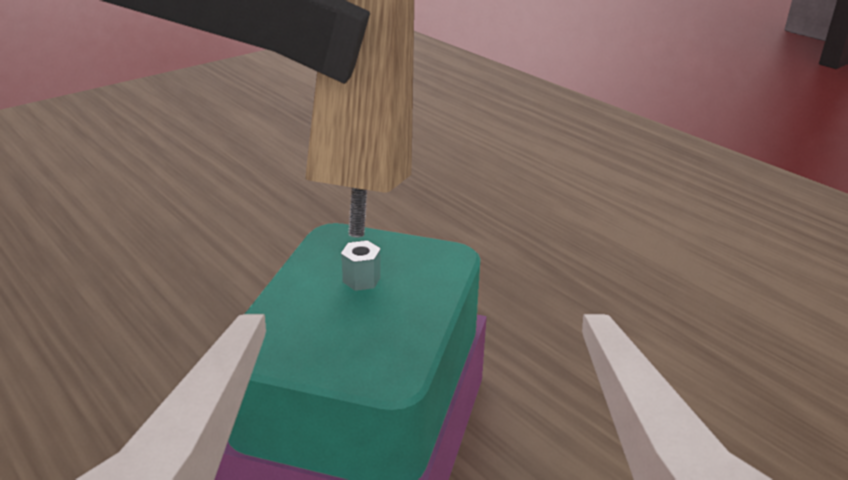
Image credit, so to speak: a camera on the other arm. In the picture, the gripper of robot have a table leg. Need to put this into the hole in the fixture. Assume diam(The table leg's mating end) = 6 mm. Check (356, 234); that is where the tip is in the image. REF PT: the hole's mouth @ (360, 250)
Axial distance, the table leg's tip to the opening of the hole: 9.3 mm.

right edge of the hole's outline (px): (369, 250)
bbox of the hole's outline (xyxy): [351, 246, 369, 255]
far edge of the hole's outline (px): (360, 246)
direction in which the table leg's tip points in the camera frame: [-0.09, 0.94, 0.33]
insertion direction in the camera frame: [-0.02, 0.85, 0.53]
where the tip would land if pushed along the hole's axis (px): (357, 256)
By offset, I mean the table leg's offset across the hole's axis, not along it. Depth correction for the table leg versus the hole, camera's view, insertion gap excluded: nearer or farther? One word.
farther
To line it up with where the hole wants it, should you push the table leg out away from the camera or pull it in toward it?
Push out
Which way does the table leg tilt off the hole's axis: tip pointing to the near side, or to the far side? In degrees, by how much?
12 degrees to the near side
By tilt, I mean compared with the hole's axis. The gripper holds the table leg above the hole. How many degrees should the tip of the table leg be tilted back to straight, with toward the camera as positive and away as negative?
-12°
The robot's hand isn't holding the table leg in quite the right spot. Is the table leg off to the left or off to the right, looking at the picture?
It's off to the left.
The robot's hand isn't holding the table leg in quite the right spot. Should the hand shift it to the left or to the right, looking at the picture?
It should shift it to the right.
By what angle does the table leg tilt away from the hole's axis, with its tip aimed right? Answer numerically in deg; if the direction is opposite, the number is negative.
-5
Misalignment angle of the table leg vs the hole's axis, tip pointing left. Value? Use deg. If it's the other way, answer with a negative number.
+5
